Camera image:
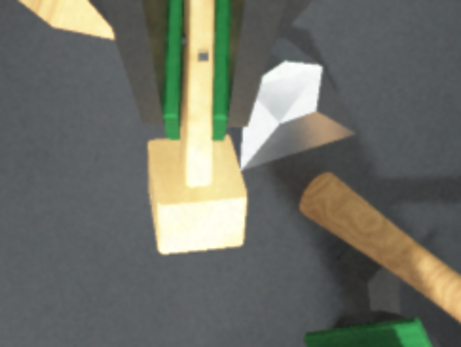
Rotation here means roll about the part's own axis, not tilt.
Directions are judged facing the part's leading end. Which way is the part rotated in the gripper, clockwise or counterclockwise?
clockwise
